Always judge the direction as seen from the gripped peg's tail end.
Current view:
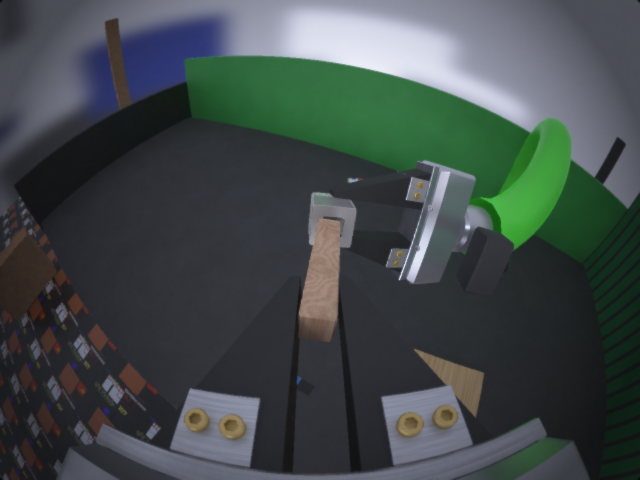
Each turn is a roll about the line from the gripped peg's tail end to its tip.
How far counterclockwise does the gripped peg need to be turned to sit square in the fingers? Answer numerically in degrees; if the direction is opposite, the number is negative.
7
